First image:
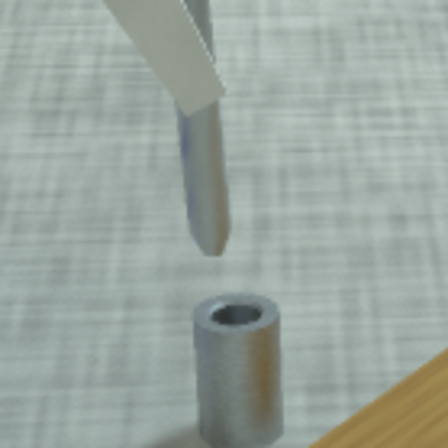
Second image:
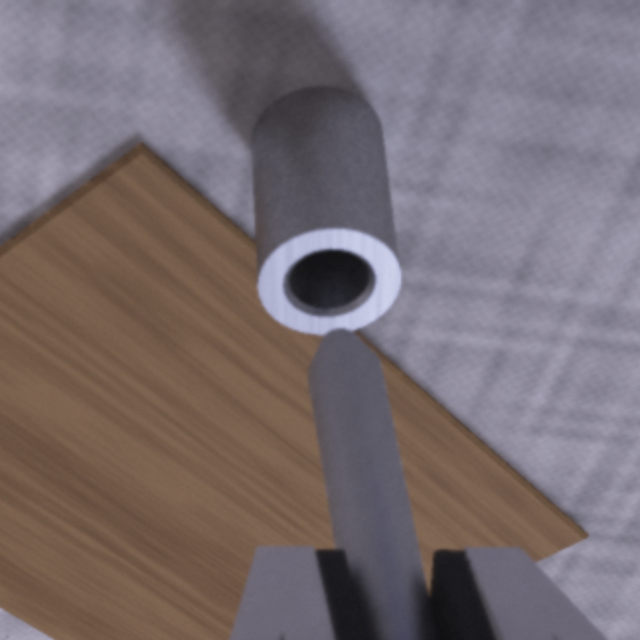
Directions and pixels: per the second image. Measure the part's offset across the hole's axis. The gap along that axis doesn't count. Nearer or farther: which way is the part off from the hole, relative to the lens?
Nearer
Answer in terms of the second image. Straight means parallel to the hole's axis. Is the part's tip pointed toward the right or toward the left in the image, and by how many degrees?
Toward the left, 4°
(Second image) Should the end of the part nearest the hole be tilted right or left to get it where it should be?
right
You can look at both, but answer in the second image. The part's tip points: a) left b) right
a
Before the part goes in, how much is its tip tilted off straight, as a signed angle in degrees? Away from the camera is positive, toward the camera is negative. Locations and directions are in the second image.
+2°
